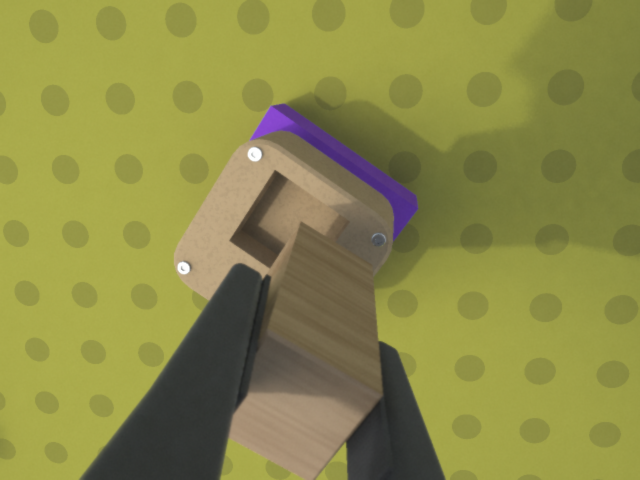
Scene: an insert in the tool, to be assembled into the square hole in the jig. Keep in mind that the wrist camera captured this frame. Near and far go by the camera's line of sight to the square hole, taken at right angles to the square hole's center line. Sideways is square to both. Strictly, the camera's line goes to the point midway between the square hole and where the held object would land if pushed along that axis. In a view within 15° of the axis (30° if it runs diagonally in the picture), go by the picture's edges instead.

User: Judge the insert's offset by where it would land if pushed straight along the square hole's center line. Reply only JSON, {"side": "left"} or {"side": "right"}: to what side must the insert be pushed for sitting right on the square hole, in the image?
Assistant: {"side": "left"}
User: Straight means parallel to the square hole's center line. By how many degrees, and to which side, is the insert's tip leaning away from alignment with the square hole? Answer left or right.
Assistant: 5 degrees, left
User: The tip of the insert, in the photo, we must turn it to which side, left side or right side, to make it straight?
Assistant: right
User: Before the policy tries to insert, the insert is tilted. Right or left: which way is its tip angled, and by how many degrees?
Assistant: Left, 5 degrees
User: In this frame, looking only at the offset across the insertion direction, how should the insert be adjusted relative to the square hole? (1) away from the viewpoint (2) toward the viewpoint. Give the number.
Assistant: 2
